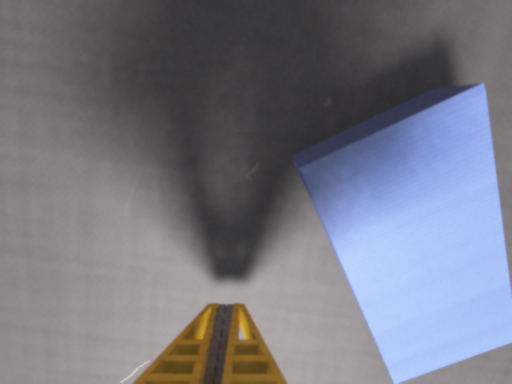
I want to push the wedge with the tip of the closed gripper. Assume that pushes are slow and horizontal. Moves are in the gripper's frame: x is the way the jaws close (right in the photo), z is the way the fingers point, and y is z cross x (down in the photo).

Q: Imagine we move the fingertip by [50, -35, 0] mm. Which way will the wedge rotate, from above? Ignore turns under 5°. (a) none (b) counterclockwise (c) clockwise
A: c

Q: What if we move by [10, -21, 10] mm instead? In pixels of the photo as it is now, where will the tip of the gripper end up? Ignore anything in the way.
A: [257, 238]
